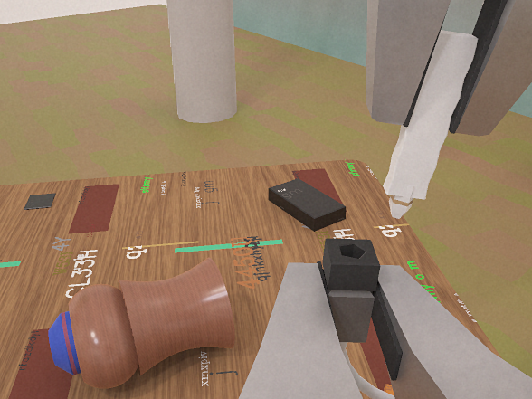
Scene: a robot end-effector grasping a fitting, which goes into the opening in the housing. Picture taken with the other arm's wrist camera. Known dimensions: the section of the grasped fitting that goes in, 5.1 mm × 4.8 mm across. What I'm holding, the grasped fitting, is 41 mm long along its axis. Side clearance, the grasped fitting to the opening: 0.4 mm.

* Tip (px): (396, 216)
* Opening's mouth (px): (352, 250)
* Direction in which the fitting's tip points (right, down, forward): [-0.14, 0.87, 0.48]
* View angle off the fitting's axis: 63.8°
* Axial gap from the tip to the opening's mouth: 0.49 cm
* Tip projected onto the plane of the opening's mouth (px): (392, 234)

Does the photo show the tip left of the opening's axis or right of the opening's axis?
Right

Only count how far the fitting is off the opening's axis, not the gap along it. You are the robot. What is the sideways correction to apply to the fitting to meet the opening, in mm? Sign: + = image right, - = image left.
-8.2 mm

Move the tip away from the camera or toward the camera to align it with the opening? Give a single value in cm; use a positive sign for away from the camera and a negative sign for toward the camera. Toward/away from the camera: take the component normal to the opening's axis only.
-1.02

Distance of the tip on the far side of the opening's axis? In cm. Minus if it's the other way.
+1.02

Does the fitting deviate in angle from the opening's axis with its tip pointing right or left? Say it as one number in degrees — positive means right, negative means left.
-6.0

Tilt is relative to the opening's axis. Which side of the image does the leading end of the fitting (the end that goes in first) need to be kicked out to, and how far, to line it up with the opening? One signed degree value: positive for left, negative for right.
-6.0°
